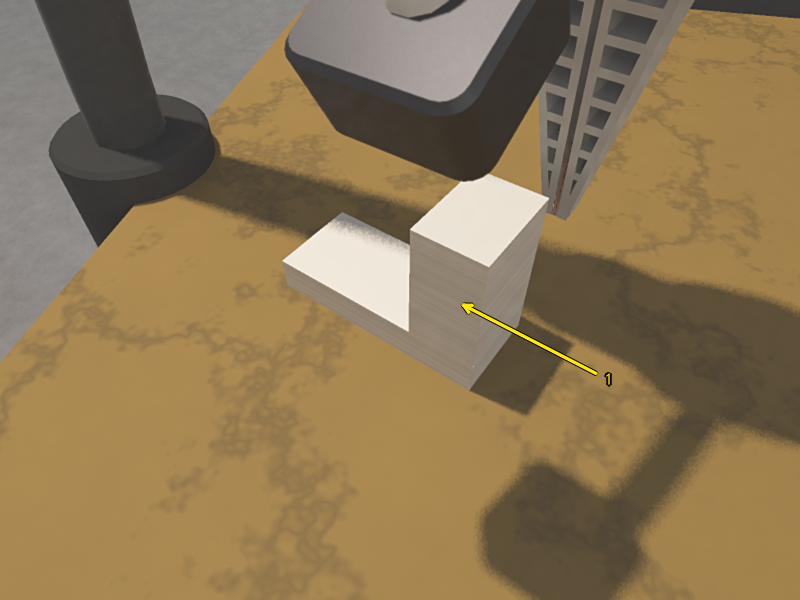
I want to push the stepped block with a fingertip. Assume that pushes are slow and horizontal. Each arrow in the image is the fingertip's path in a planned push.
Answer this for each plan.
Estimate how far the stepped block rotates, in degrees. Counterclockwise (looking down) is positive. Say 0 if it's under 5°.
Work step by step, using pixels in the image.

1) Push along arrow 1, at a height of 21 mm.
Center of mass: (433, 281)
Path: (595, 373) to (463, 305)
Looking along the push, its line passes 1 mm right of the center of mass.
That leaves almost no lever to turn it.
Answer: 0
